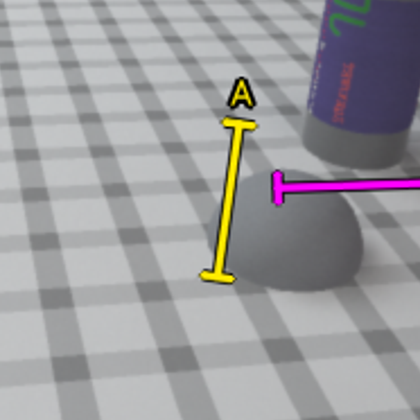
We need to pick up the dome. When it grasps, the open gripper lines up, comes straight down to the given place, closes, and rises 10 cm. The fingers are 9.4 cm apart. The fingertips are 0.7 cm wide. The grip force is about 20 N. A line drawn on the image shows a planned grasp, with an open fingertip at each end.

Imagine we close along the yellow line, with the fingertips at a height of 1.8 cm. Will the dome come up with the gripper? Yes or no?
No
